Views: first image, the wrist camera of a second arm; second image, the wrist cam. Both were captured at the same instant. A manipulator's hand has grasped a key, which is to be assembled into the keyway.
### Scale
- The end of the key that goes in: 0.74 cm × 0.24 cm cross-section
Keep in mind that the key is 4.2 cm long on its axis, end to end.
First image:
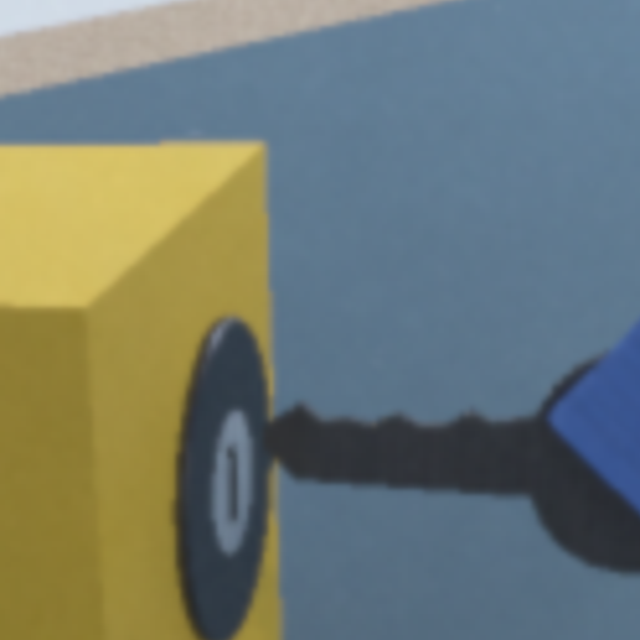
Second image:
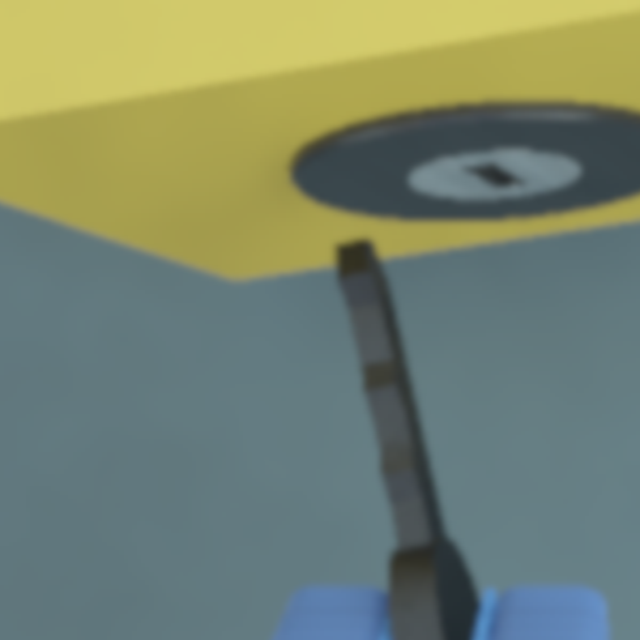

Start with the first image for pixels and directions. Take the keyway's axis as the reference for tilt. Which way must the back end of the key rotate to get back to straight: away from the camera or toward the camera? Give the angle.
Toward the camera, 7°
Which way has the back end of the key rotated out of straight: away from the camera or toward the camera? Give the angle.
Away from the camera, 7°
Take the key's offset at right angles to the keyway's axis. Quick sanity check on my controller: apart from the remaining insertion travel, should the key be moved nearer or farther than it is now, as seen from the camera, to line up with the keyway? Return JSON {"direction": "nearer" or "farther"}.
{"direction": "farther"}
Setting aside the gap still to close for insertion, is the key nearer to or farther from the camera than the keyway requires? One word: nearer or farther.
nearer
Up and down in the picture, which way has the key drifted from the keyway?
Up
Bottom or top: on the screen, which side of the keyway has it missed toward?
top
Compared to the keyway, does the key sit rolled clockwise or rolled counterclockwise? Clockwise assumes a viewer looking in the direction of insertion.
Clockwise
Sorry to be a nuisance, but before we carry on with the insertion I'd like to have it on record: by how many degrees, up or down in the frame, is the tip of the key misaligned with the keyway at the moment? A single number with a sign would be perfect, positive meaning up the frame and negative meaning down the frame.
+2°
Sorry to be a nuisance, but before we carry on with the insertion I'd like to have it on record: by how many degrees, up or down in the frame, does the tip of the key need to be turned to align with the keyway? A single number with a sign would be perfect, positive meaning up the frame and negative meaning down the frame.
-2°
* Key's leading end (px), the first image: (265, 435)
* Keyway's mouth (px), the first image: (232, 483)
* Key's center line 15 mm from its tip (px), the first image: (435, 447)
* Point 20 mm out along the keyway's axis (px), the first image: (445, 492)
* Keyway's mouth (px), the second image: (495, 175)
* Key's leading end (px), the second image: (354, 243)
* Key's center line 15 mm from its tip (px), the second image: (398, 437)
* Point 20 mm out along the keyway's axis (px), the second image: (519, 427)
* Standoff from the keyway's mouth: 0.56 cm
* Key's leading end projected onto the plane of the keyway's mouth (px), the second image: (347, 169)
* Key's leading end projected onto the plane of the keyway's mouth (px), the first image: (204, 433)
